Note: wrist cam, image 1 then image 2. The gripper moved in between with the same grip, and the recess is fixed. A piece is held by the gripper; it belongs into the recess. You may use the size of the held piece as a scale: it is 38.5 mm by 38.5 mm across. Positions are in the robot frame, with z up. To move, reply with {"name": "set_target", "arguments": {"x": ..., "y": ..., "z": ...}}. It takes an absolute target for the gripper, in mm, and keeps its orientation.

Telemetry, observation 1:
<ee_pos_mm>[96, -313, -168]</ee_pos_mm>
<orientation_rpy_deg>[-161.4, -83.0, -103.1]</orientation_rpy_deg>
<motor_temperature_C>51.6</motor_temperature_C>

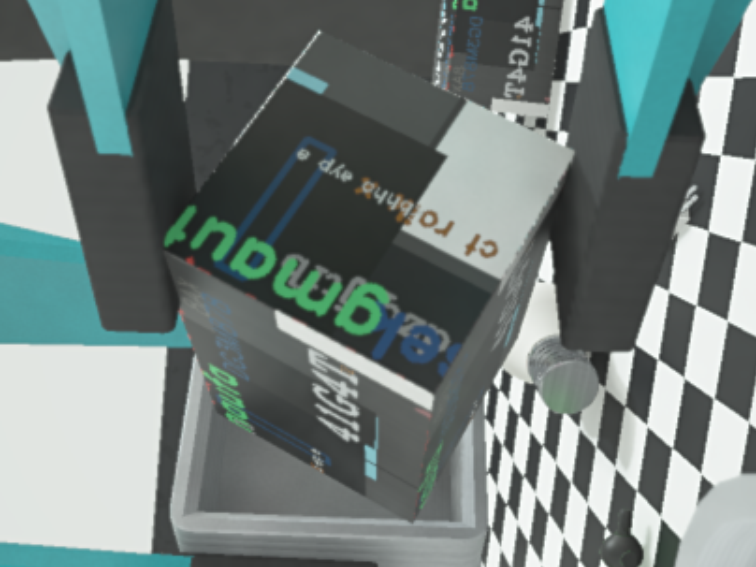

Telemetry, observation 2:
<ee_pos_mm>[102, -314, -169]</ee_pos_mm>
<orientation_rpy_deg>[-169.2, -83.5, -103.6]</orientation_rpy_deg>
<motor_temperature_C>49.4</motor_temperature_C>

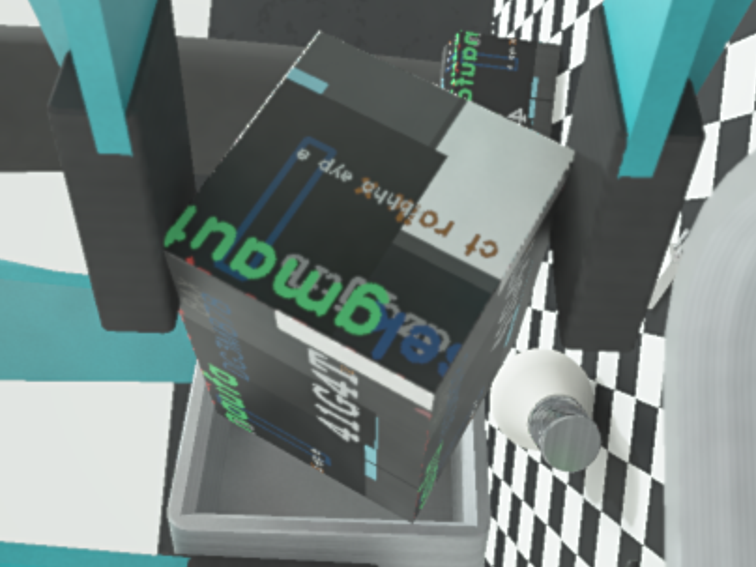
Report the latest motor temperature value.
49.4 C

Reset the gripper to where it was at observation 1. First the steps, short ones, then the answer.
Now at [102, -314, -169]
Move by [-6, 1, 1]
x: 102 - 6 = 96
y: -314 + 1 = -313
z: -169 + 1 = -168
Answer: {"name": "set_target", "arguments": {"x": 96, "y": -313, "z": -168}}
